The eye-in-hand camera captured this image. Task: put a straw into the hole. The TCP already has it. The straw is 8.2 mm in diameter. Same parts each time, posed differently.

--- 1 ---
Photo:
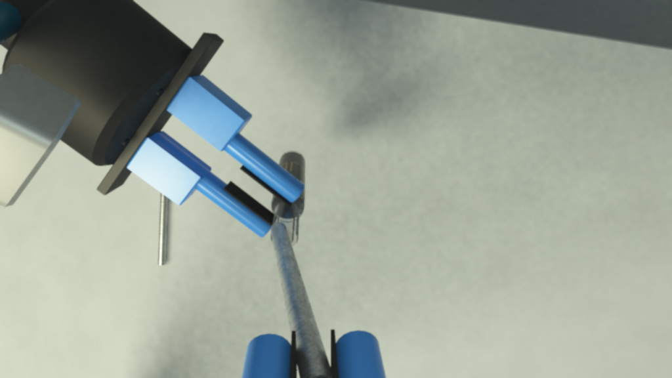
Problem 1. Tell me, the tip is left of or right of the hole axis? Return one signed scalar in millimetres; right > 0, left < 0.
-3.7

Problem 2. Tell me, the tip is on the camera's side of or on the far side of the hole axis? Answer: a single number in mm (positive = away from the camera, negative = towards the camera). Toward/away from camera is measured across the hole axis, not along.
-5.4

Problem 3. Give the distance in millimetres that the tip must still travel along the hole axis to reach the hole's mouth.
1.1 mm

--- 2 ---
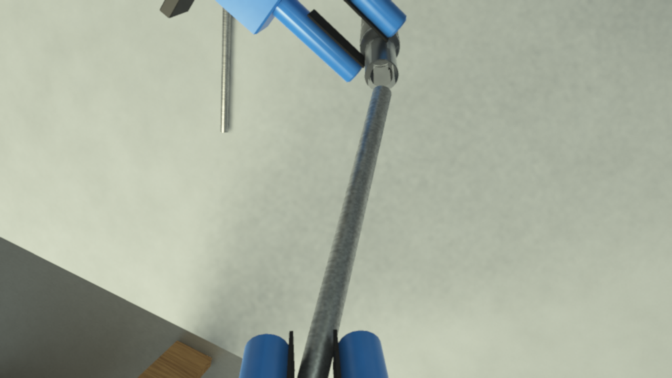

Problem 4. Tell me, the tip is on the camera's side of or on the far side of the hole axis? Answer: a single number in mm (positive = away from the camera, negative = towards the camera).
4.3

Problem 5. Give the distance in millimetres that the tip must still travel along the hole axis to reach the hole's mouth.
8.3 mm

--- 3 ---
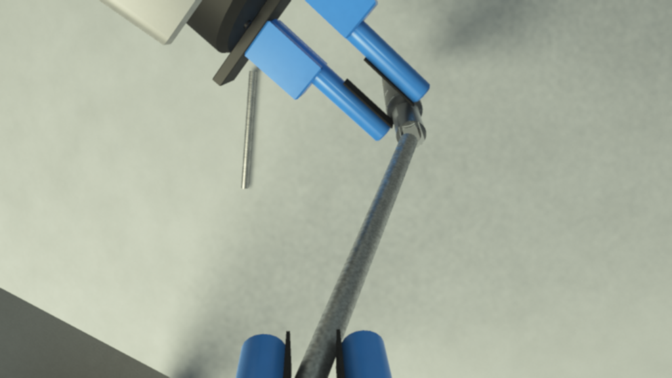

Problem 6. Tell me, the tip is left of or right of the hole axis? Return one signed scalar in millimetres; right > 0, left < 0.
-1.8

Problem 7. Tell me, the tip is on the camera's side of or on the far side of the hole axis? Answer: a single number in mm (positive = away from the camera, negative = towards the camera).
-2.8

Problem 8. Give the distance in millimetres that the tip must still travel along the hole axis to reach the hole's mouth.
12.7 mm
